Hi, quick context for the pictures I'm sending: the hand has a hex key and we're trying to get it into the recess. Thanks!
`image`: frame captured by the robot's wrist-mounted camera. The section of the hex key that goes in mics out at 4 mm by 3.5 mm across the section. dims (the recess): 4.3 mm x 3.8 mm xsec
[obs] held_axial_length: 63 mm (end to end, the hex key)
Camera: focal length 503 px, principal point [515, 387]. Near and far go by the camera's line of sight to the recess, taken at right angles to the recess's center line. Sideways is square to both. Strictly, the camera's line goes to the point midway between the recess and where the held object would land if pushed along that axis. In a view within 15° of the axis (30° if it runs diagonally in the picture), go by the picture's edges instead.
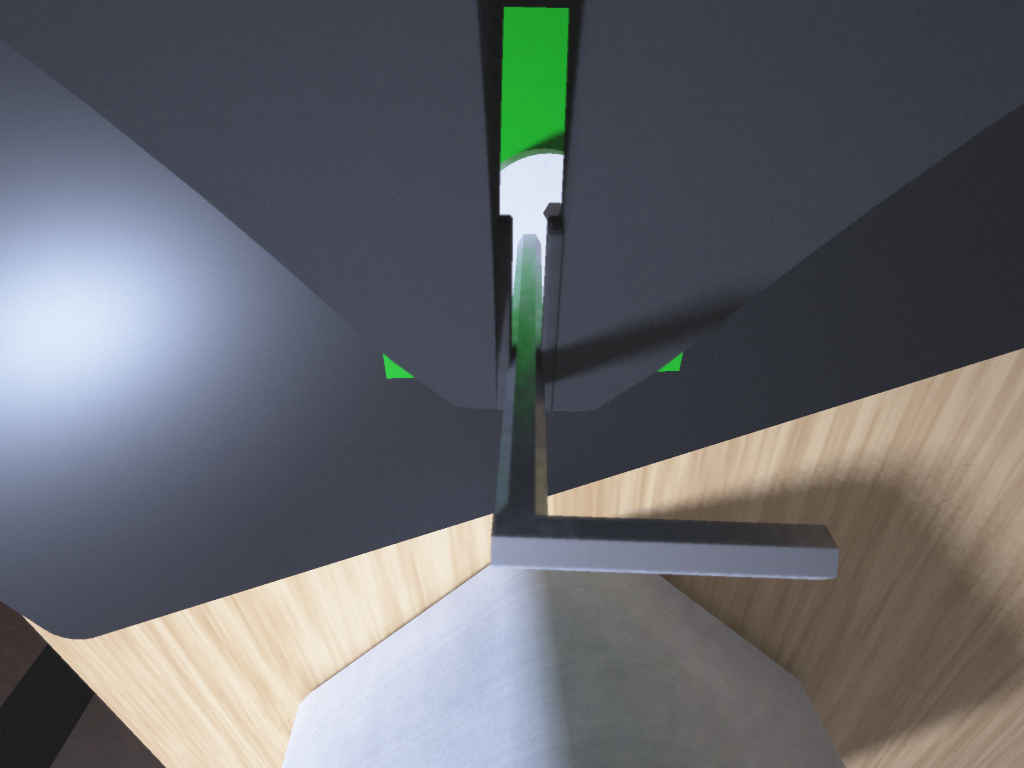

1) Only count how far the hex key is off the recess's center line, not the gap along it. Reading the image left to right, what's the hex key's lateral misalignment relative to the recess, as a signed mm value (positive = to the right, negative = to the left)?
-6.2 mm
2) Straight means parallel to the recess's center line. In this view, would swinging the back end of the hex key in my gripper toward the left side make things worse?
Yes
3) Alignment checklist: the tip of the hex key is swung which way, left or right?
right
